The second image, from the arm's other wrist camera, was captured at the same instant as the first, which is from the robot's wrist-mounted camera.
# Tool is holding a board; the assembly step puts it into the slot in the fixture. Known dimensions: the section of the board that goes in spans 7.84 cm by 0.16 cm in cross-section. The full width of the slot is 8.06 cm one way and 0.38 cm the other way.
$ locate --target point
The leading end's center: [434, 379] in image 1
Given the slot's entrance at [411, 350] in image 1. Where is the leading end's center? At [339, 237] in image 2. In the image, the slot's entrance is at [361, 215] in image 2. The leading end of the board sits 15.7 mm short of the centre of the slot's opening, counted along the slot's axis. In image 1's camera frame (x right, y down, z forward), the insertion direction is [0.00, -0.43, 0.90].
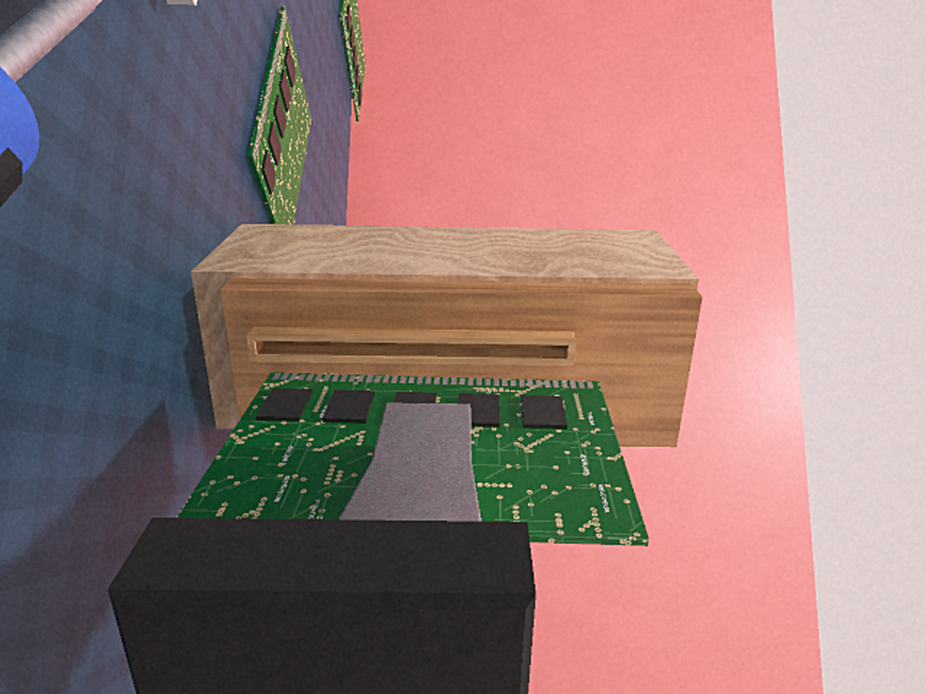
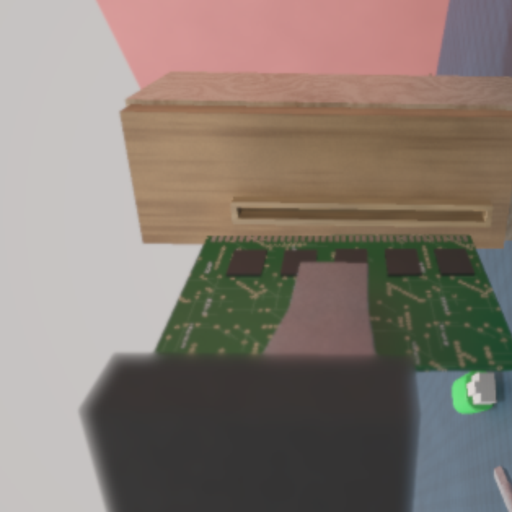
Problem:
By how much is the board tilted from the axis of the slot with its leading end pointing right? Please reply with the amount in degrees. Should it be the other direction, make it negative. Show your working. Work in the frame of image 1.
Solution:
Leading end at [434, 379]
10 mm back along its center line: [430, 399]
If it were straight, that would be at [432, 400]
The difference has a component of 1.5 px left
At about 4.43 px/mm, that's 1.5 / 4.43 = 0.3 mm
Its rear end leans asin(0.3 / 10) = 2° that way, so its leading end points right
=> 2
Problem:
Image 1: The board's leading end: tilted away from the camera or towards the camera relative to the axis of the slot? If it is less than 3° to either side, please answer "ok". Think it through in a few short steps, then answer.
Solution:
Leading end at [434, 379]
10 mm back along its center line: [430, 399]
If it were straight, that would be at [432, 400]
The difference has a component of 0.9 px towards the camera
At about 3.84 px/mm, that's 0.9 / 3.84 = 0.2 mm
Its rear end leans asin(0.2 / 10) = 1° that way, so its leading end points away from the camera
=> ok
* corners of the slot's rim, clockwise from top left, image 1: [255, 341], [567, 345], [566, 359], [256, 354]
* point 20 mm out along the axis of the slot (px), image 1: [405, 387]
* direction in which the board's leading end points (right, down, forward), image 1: [0.03, -0.40, 0.92]
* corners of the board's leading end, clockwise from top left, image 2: [213, 235], [464, 234], [464, 239], [213, 239]
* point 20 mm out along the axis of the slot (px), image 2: [361, 244]
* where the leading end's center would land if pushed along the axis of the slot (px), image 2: [341, 214]
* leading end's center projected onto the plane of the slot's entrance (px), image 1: [436, 350]
